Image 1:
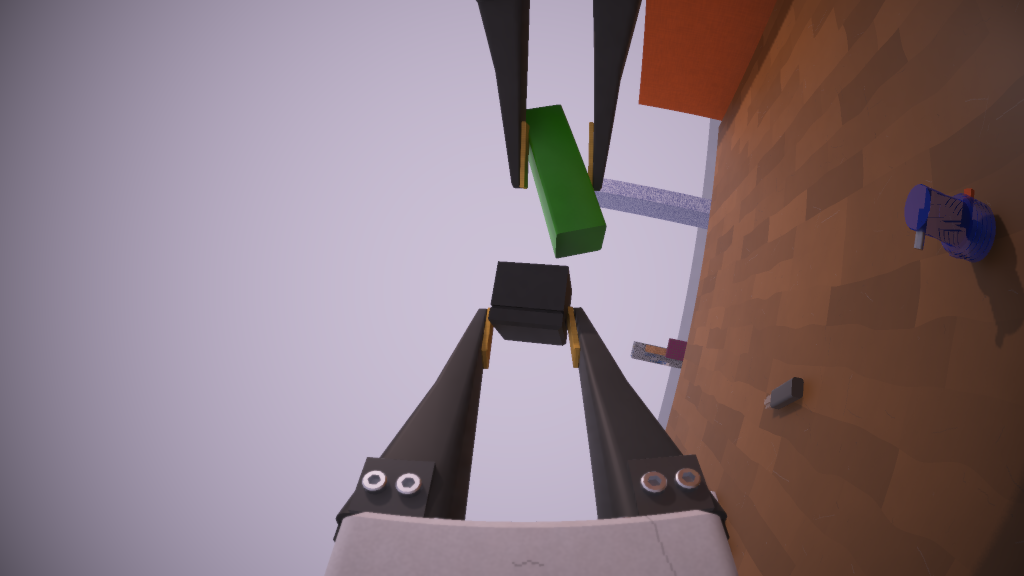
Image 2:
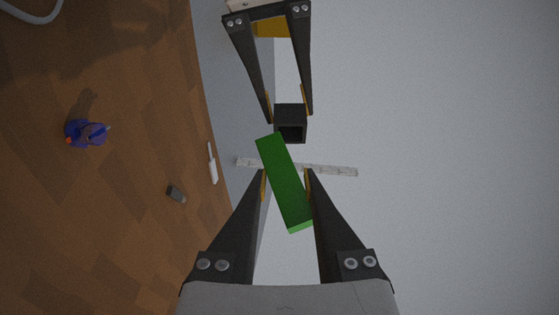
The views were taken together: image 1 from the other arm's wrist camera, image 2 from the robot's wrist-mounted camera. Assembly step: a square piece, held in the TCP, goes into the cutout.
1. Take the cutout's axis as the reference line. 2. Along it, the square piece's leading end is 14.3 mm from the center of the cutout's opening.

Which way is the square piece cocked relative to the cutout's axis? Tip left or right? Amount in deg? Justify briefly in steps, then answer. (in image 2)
Tip at x=269, y=142
50 mm back along its center line: x=290, y=195
If it were straight, that would be at x=267, y=198
The difference has a component of 23.2 px right
At about 1.37 px/mm, that's 23.2 / 1.37 = 16.9 mm
Its rear end leans asin(16.9 / 50) = 20° that way, so its tip points left
Answer: Left, 20°

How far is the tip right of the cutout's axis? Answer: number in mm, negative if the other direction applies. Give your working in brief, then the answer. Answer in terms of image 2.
Tip at x=269, y=142, cutout at x=290, y=134
Gap along the axis ≈ 14.3 mm
Pushed straight in, it lands at x=269, y=129
Its miss has a component of 20.4 px left
Scale that way ≈ 1.14 px/mm
Offset = 20.4 / 1.14 = 17.9 mm
Answer: -17.9

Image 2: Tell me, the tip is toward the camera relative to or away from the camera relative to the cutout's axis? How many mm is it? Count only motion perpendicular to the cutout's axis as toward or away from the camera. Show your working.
Image 2: tip at x=269, y=142, cutout at x=290, y=134
Image 1: tip at x=580, y=242, cutout at x=537, y=277
Let g be the gap along the axis, d the offset away from image 2's camera, and s the offset to the right in image 2
s ≈ -18.0 mm
In image 2 it looks 6.4 mm out along the axis: 0.79 g + 0.62 d + 0.03 s = 6.4
In image 1 it looks 17.1 mm out along the axis: 0.93 g - 0.35 d - 0.07 s = 17.1
Solving: g = 14.4 mm, d = -7.1 mm
Answer: Toward, 7.1 mm

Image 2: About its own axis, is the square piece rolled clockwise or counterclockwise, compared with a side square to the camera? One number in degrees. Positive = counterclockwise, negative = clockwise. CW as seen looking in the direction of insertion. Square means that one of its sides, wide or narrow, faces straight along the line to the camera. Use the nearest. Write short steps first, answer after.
Across its tip, its midline runs from x=257, y=147 to x=281, y=138
Square to the camera, that would run from x=257, y=147 to x=281, y=137
So it's rolled about 2° clockwise
Answer: -2

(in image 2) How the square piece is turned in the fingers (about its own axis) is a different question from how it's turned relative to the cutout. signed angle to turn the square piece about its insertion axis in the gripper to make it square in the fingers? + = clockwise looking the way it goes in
+6°

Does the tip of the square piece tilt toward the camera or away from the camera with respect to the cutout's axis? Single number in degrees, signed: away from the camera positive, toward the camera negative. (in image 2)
-1

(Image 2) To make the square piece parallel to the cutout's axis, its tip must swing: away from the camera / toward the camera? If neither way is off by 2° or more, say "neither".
neither
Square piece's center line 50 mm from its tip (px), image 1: x=552, y=156
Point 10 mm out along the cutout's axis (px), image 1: x=540, y=256
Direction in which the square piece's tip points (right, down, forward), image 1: [0.18, 0.89, -0.41]
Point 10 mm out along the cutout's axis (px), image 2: x=290, y=143
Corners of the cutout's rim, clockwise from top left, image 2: x=277, y=126, x=303, y=126, x=302, y=141, x=278, y=142
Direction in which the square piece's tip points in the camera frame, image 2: [-0.33, -0.81, 0.49]
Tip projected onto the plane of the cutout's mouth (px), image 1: x=577, y=273
